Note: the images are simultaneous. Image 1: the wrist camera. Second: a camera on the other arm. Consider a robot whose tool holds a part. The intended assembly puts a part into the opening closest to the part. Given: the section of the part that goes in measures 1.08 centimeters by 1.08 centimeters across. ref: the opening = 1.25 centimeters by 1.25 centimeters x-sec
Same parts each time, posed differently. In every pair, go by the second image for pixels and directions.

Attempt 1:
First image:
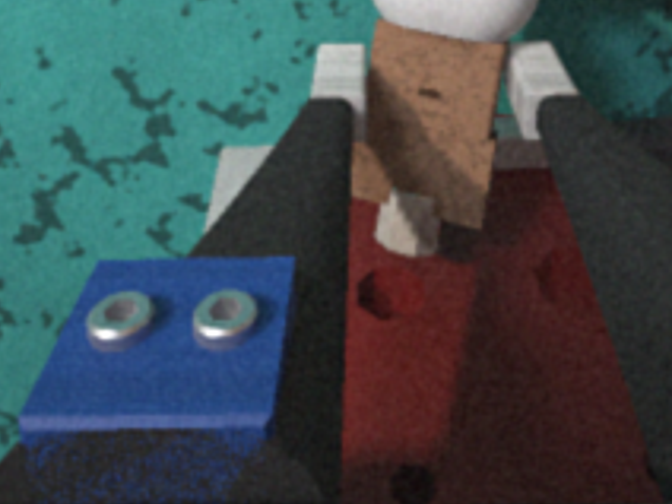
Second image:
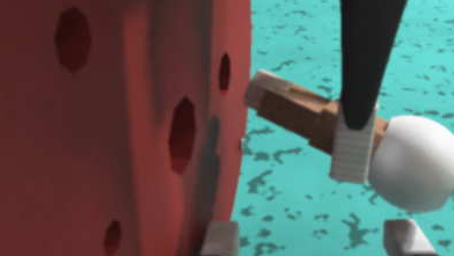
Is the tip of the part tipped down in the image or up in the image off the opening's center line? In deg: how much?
up, 20°

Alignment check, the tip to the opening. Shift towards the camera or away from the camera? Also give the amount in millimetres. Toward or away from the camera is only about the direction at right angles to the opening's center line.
away, 2 mm

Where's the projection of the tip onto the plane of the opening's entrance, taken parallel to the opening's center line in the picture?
(222, 84)

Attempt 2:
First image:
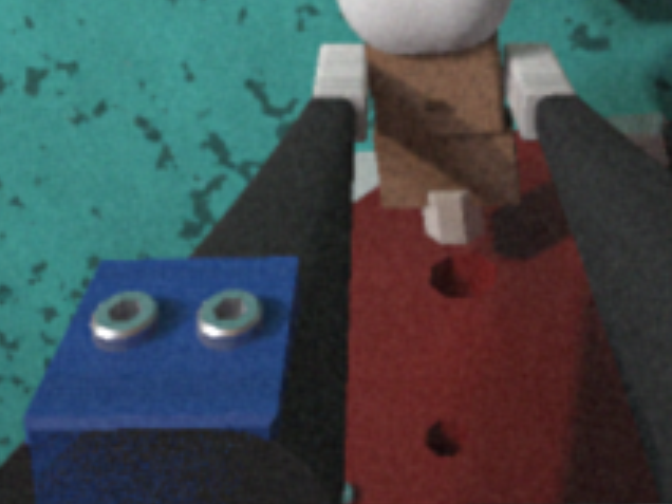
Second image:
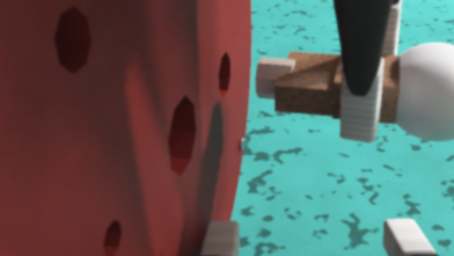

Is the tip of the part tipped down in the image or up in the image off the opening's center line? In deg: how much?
0°

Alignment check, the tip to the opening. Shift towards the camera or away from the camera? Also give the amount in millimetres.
0 mm

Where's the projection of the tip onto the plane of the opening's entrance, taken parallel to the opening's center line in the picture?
(224, 75)

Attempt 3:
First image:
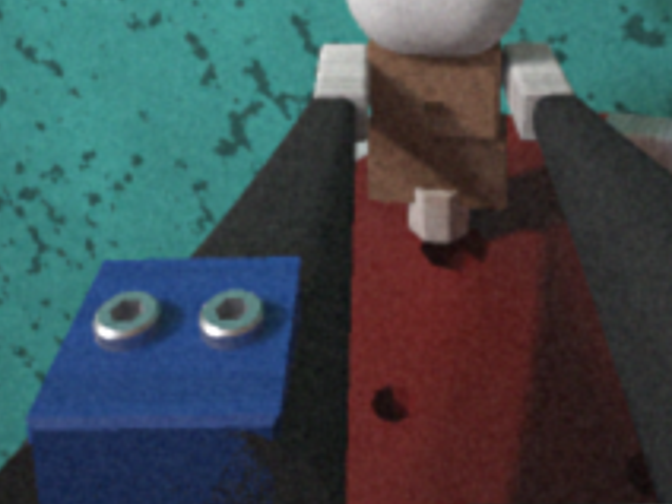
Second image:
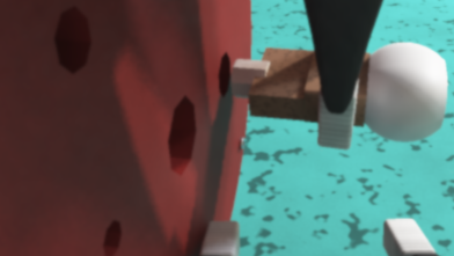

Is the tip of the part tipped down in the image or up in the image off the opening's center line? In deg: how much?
0°

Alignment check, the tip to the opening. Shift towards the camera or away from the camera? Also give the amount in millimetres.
towards, 4 mm

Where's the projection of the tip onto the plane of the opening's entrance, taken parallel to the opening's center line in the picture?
(228, 77)

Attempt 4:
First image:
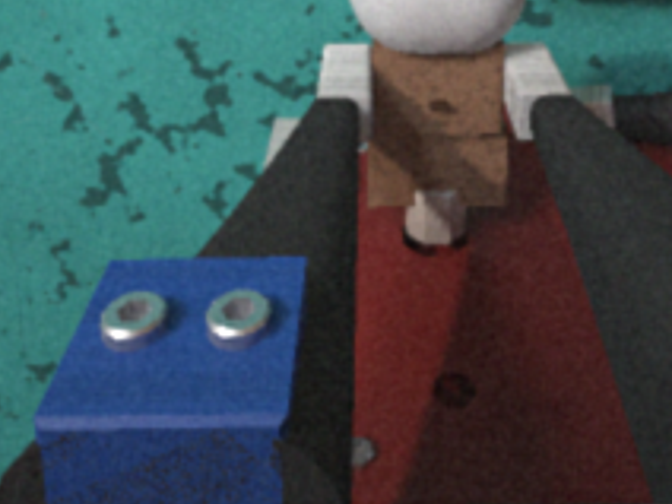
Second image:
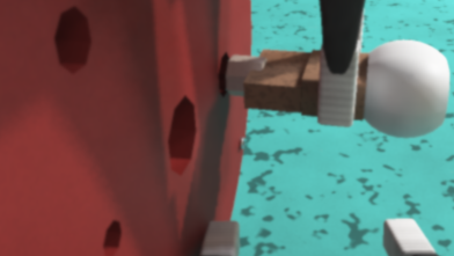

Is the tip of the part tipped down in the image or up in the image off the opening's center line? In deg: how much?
0°

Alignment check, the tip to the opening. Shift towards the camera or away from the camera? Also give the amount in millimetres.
0 mm

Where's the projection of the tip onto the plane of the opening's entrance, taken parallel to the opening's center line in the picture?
(224, 74)
